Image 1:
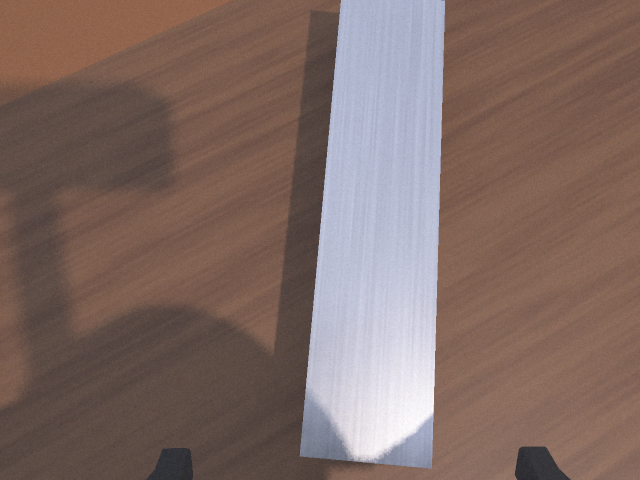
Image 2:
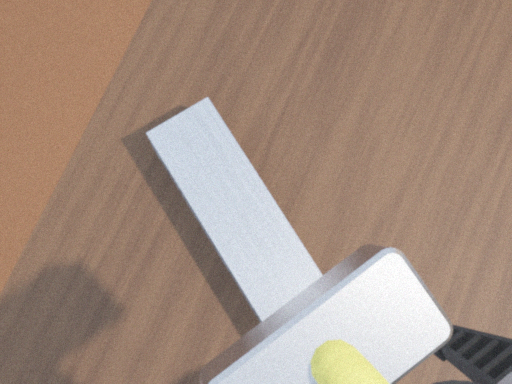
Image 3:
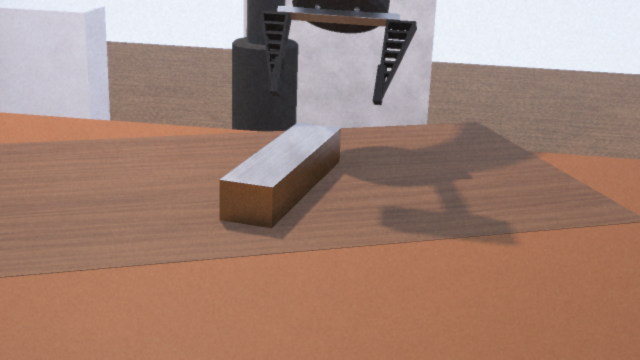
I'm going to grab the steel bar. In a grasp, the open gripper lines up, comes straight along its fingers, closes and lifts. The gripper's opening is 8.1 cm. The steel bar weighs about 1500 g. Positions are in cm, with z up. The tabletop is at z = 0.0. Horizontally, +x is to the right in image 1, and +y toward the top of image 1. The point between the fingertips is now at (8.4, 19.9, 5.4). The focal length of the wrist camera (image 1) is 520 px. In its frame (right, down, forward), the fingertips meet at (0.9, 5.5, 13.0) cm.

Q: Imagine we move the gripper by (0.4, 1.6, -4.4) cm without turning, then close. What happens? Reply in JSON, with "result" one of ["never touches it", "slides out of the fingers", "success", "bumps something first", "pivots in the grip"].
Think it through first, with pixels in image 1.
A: Open fingertips: (236, 390) and (474, 389)
Their height above the table: 1.1 cm
Way in: clear.
The fingers overlap it by 2.6 cm from their tips.
Width at the pads: 4.0 cm
Once gripped, the pads press on it head-on.
Weight: about 1500 g
Center of mass: (376, 214)
That's more twist than the pads can resist.
Answer: {"result": "pivots in the grip"}
